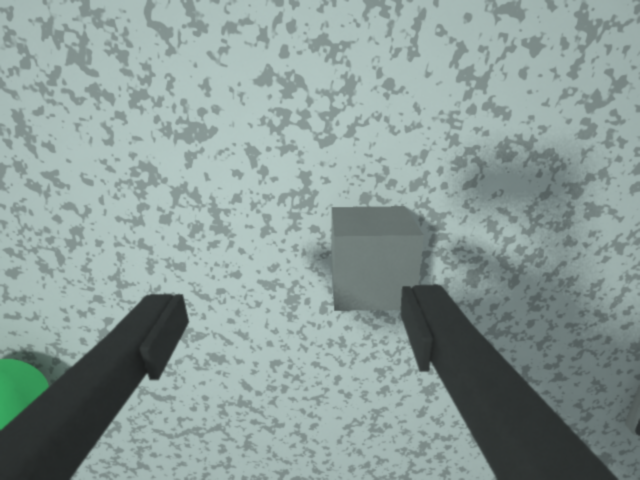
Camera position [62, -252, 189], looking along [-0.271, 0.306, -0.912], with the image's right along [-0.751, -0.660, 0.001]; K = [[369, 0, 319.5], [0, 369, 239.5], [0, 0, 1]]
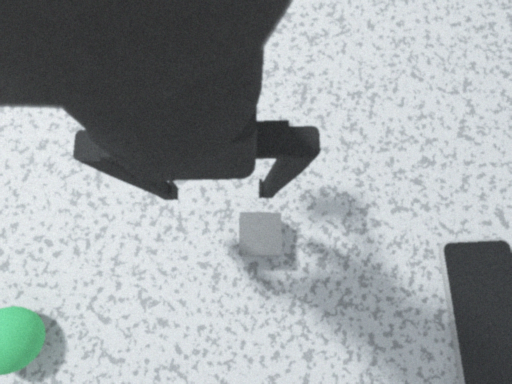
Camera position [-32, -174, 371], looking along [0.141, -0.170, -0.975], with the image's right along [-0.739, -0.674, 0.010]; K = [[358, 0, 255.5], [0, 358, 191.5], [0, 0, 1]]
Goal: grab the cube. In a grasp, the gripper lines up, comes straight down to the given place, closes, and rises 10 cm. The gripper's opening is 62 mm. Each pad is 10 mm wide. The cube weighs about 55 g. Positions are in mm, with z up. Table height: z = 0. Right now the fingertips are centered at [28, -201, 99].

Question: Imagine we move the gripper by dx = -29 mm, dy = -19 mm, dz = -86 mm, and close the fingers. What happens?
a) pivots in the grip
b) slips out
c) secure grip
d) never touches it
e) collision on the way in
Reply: c
